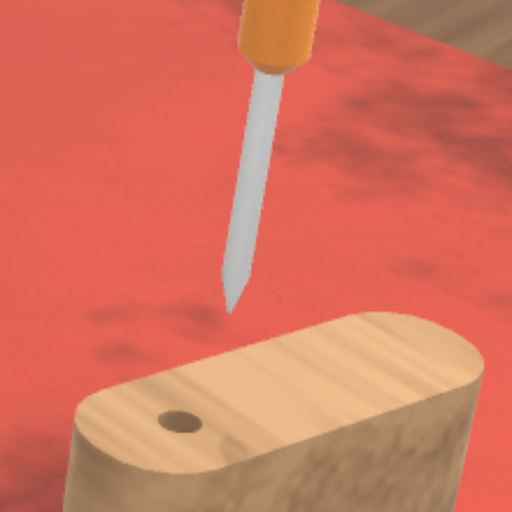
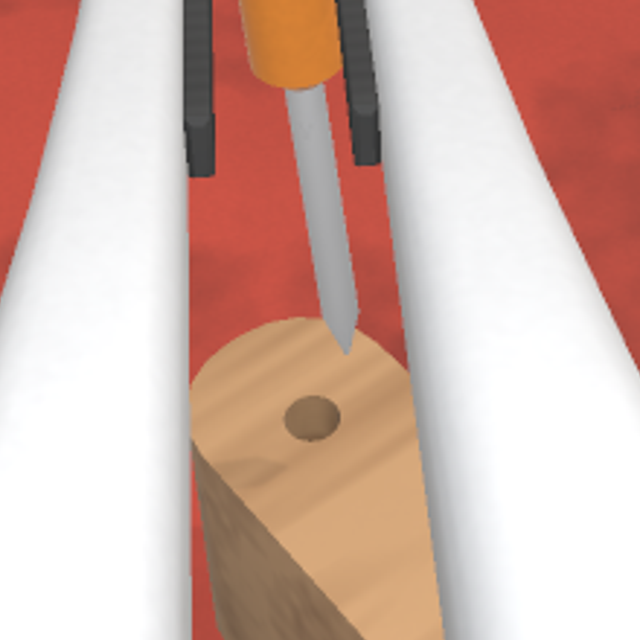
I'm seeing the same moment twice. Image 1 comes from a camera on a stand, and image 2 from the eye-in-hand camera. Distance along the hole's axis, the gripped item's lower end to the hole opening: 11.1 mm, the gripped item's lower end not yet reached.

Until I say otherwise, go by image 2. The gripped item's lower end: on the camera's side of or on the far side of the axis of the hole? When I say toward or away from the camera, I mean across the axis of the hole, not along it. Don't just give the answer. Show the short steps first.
Image 2: leading end at [346, 352], hole at [312, 418]
Image 1: leading end at [229, 311], hole at [180, 421]
Let g be the gap along the axis, d the offset away from image 2's camera, and s the offset to the right in image 2
s ≈ 3.2 mm
In image 2 it looks 4.3 mm out along the axis: 0.66 g + 0.75 d - 0.01 s = 4.3
In image 1 it looks 11.7 mm out along the axis: 0.88 g - 0.11 d + 0.47 s = 11.7
Solving: g = 11.1 mm, d = -4.0 mm
=> Camera's side
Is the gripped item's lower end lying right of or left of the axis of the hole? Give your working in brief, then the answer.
Leading end at [346, 352], hole at [312, 418]
Gap along the axis ≈ 11.1 mm
Pushed straight in, it lands at [356, 455]
Its miss has a component of 40.3 px right
Scale that way ≈ 12.55 px/mm
Offset = 40.3 / 12.55 = 3.2 mm
=> Right
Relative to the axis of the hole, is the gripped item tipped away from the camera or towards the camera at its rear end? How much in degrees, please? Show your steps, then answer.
If it were straight, the gripped item would be seen about 43° from end-on
It's seen about 44° from end-on
Its rear end leans 44 - 43 = 1° away from the camera, so its leading end points towards the camera
=> 1° away
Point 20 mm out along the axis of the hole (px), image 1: [207, 243]
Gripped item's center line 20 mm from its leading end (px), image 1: [259, 132]
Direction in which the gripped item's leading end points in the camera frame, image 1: [-0.16, 0.83, 0.54]
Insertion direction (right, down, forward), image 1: [-0.15, 0.86, 0.50]
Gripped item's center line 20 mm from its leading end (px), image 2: [314, 150]
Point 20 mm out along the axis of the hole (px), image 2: [292, 230]
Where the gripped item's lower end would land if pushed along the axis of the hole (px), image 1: [214, 407]
